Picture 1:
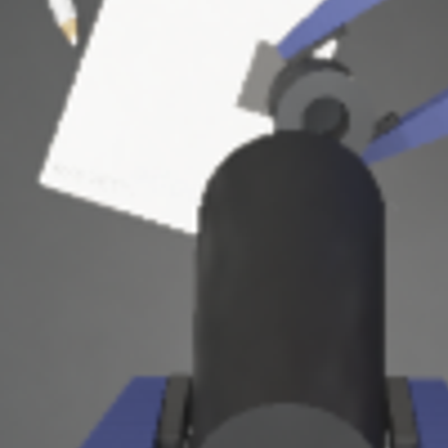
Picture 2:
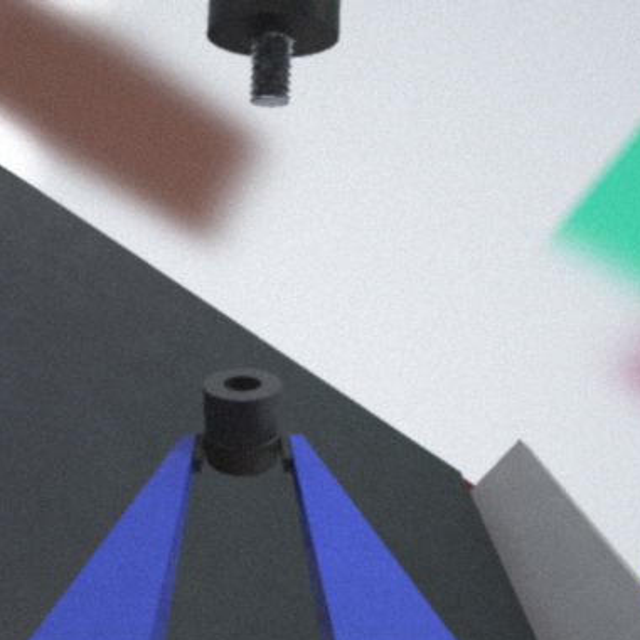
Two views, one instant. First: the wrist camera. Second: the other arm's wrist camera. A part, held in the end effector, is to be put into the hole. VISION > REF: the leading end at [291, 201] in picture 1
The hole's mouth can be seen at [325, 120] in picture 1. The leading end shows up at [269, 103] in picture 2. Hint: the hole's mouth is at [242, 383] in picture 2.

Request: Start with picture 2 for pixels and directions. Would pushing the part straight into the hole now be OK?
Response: No. Swing the part's back end 6° towards the camera, pivoting on its leading end. Move the part 6 mm left and 13 mm towards the camera. Then slide it straight in.
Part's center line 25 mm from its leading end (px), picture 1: [291, 245]
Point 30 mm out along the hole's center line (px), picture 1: [344, 148]
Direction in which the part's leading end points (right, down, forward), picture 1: [0.01, -0.37, 0.93]
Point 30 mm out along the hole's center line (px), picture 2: [242, 273]
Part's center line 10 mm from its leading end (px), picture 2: [271, 54]
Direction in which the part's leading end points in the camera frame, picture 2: [-0.03, 0.94, 0.35]
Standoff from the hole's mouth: 68 mm
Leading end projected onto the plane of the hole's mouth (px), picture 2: [264, 366]
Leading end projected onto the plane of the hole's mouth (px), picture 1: [261, 126]
